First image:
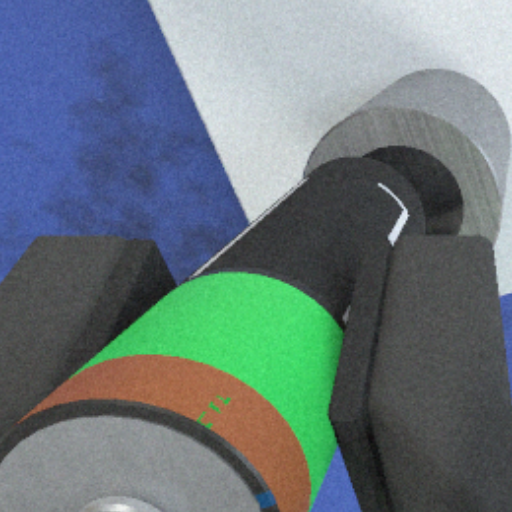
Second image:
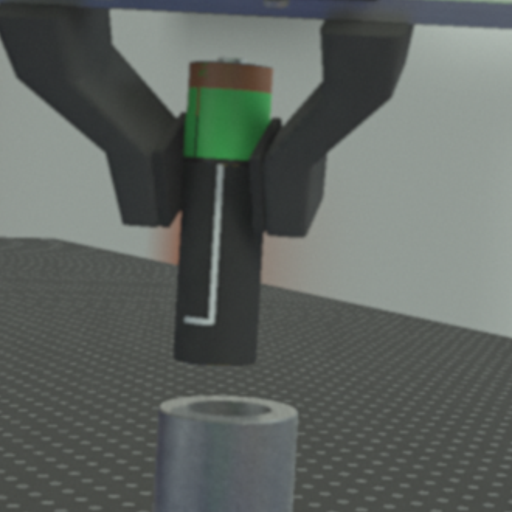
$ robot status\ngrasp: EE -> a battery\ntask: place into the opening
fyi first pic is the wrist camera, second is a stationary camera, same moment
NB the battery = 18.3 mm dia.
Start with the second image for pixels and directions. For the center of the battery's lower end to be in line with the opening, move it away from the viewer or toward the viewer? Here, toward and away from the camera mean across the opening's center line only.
toward

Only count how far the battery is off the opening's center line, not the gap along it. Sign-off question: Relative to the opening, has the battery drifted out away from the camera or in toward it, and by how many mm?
Out away from the camera, 2.0 mm
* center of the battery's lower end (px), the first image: [359, 221]
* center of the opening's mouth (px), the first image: [401, 207]
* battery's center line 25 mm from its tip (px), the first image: [310, 288]
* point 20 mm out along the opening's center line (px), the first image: [375, 251]
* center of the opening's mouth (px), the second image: [228, 408]
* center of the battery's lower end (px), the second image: [214, 360]
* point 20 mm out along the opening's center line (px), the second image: [234, 317]
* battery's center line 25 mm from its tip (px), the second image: [221, 247]
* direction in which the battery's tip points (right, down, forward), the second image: [-0.07, 1.00, 0.06]
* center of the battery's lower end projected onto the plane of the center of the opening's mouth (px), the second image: [212, 405]
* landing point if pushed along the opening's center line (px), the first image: [373, 201]

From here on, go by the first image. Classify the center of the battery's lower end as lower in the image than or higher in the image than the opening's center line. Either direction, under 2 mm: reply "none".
none

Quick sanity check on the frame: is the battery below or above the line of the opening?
Above
